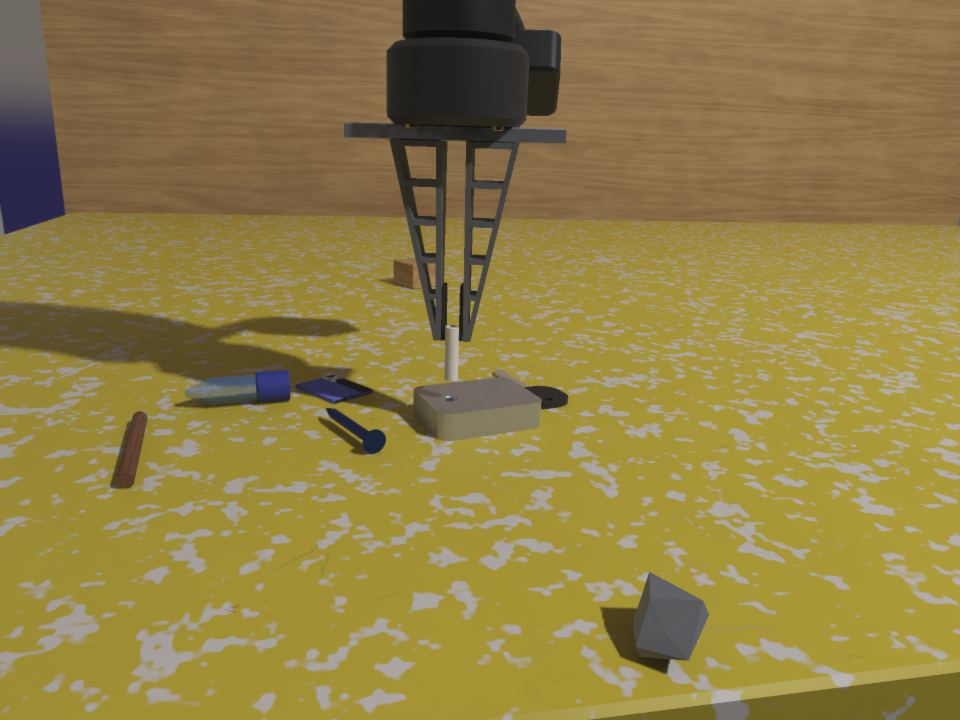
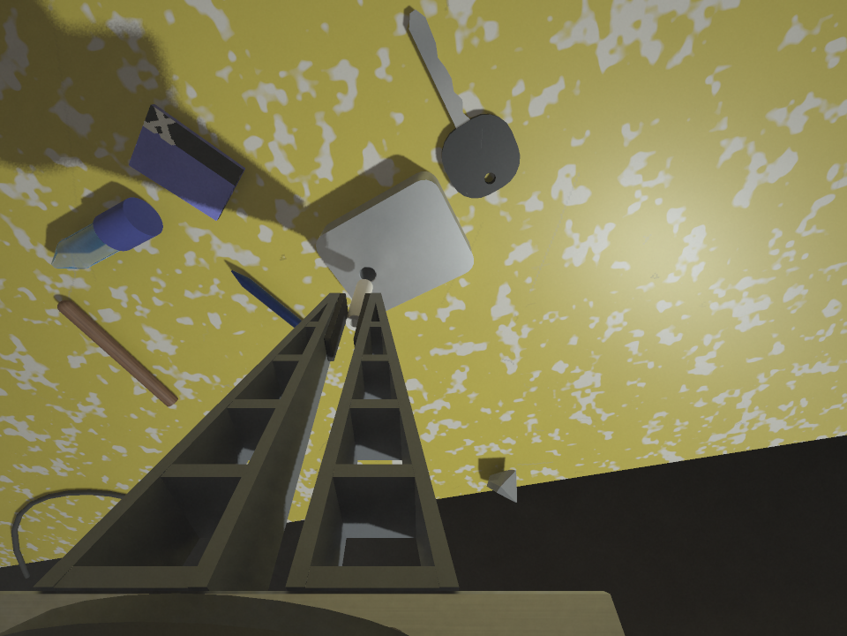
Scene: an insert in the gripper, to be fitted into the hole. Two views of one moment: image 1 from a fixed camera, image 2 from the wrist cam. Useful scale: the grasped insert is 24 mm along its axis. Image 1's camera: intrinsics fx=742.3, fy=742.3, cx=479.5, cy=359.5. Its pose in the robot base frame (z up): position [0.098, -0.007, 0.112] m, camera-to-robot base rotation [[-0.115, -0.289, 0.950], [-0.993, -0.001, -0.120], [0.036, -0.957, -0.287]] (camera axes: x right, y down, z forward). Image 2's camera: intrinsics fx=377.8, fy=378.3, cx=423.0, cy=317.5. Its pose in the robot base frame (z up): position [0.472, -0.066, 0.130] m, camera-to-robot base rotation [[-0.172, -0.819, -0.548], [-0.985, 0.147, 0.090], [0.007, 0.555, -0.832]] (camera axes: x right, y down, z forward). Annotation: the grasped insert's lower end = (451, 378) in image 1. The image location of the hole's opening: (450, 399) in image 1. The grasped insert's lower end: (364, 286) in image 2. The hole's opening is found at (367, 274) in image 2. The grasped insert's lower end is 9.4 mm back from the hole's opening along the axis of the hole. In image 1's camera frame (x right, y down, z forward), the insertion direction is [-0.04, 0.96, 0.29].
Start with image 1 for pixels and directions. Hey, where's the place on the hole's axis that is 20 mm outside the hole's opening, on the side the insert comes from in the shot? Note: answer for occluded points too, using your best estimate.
(451, 356)
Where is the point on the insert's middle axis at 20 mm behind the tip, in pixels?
(452, 335)
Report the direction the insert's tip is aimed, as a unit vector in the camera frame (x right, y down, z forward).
[-0.03, 0.96, 0.28]
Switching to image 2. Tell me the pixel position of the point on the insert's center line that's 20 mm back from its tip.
(356, 316)
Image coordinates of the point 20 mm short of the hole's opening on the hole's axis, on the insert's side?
(361, 301)
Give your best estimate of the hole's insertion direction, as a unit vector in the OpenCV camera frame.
[-0.01, -0.55, 0.83]
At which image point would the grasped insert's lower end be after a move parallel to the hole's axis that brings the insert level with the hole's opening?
(367, 274)
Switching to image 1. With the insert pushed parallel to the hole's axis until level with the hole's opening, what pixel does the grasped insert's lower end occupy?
(450, 398)
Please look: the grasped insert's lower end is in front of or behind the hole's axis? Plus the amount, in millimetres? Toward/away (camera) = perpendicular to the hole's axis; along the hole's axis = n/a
behind, 0.1 mm
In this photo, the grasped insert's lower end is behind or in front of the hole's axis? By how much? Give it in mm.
behind, 0.1 mm
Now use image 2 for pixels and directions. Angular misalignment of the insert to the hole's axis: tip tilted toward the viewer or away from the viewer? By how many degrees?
0.0°
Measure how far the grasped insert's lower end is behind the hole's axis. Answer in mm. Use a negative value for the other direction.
-0.1
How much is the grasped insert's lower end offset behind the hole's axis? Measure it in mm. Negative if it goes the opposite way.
-0.1
